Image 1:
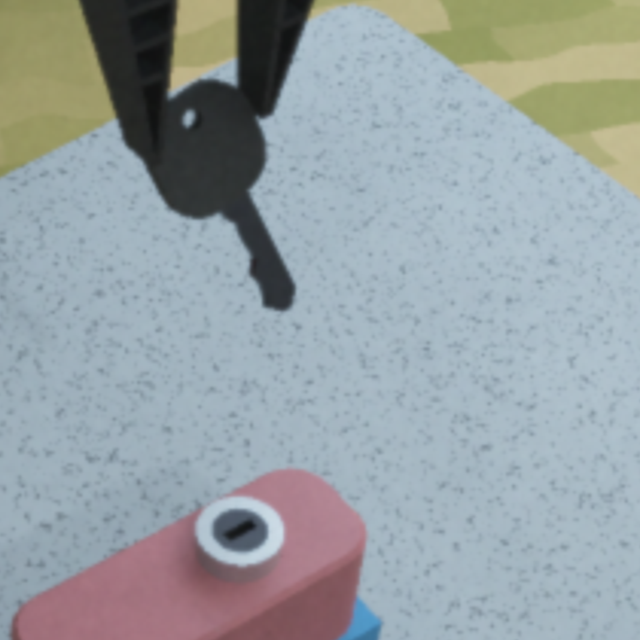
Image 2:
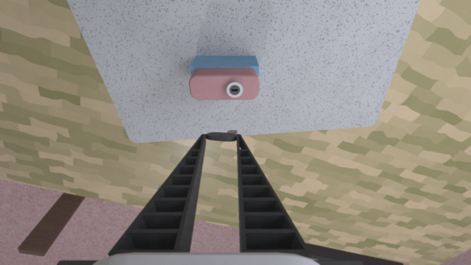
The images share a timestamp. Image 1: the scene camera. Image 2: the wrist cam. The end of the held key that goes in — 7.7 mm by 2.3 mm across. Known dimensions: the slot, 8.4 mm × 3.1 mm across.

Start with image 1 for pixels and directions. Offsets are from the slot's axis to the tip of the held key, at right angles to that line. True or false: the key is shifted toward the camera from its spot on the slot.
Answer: True
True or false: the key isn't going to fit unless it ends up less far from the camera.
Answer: False
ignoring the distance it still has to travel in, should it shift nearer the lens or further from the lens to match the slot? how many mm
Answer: further from the lens, 7.1 mm
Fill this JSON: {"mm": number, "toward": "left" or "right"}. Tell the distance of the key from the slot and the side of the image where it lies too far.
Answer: {"mm": 4.5, "toward": "right"}
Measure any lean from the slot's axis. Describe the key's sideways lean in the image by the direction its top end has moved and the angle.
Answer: Left, 29°
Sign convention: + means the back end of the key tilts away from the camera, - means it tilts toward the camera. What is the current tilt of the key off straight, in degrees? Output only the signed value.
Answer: +11
